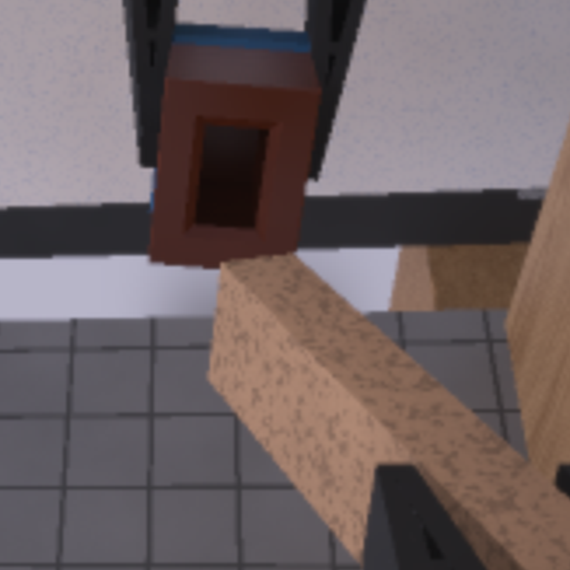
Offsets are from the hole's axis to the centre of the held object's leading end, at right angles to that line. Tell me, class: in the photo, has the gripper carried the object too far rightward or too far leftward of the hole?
It has carried it too far rightward.
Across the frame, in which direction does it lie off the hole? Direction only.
right
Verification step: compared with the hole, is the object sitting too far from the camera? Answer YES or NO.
YES
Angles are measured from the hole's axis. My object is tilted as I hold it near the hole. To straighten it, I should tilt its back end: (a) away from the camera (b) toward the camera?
b
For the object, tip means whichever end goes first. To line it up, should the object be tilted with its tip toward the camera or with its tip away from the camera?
Tilt it 8° with its tip away from the camera.
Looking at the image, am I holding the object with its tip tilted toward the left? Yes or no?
Yes
